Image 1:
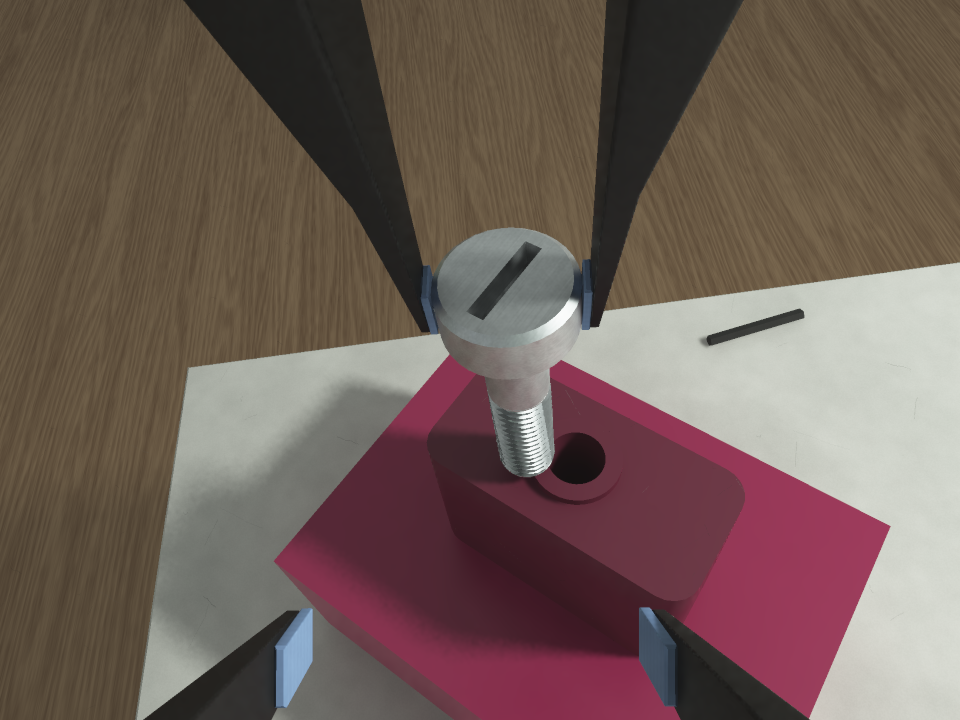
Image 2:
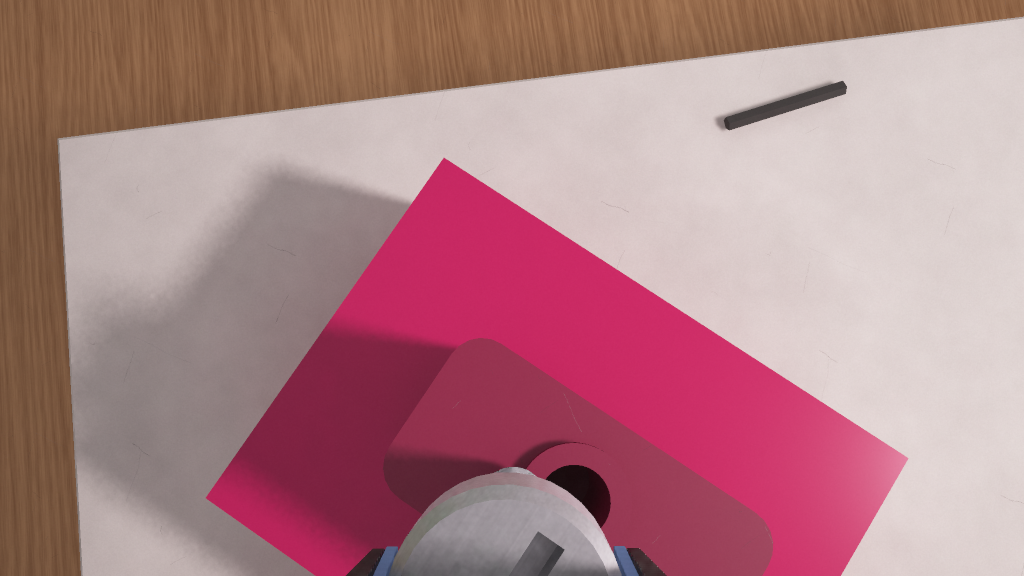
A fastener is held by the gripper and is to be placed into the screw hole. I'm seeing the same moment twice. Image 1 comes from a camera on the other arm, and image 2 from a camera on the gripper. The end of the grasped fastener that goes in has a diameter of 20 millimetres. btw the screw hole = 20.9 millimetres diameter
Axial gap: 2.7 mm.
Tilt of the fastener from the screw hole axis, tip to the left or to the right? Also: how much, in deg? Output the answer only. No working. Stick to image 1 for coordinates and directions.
right, 1°
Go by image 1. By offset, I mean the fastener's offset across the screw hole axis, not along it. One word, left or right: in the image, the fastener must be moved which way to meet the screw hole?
right
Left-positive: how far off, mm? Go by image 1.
17.6 mm
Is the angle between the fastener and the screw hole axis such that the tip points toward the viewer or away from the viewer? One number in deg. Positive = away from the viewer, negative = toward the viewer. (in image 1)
2
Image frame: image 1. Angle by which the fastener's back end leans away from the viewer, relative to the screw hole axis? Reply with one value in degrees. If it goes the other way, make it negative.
-2
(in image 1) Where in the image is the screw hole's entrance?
(576, 457)
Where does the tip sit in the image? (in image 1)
(527, 453)
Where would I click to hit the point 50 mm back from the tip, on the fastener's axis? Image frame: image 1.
(518, 382)
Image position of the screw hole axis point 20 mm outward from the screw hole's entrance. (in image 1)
(577, 430)
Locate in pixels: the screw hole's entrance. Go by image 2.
(574, 501)
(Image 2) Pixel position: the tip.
(513, 500)
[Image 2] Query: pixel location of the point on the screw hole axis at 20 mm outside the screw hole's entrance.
(581, 512)
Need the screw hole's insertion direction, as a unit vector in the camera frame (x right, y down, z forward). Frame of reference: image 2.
[0.00, 0.14, 0.99]
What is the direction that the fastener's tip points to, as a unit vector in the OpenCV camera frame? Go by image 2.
[0.02, 0.10, 0.99]
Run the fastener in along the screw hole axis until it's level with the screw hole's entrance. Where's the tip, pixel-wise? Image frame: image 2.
(513, 499)
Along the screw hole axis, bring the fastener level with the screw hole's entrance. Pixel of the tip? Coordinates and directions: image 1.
(527, 456)
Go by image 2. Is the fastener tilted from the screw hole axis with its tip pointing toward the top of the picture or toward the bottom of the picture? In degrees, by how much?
up, 2°
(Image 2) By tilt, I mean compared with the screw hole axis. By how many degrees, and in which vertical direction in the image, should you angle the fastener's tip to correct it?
2° down
